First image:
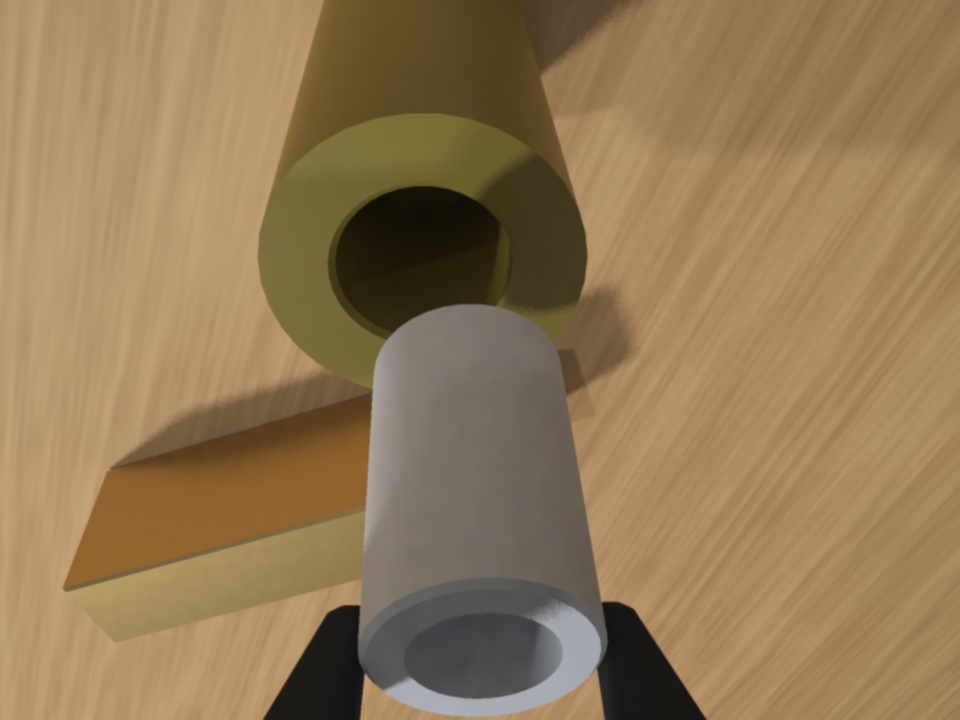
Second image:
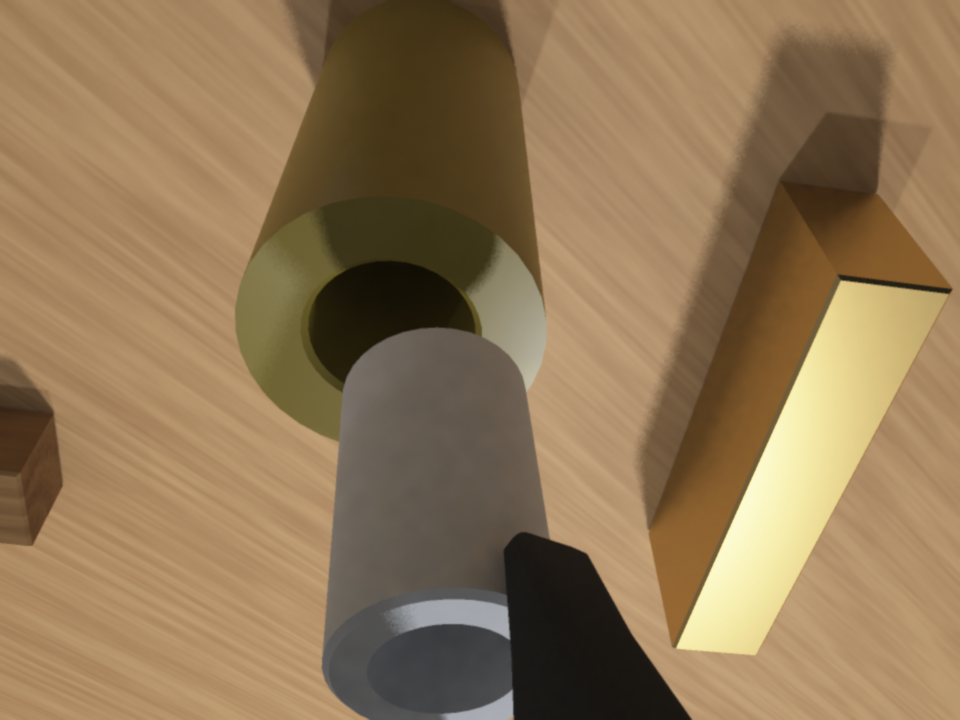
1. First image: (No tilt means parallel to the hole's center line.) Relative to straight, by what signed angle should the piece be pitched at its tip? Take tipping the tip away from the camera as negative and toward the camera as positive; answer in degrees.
-4°

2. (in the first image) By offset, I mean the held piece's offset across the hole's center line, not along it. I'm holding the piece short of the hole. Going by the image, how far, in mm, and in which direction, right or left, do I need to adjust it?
3.5 mm, left

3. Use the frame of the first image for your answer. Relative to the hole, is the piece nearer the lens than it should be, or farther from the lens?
Farther

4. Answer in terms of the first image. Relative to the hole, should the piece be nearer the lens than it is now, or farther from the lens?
Nearer
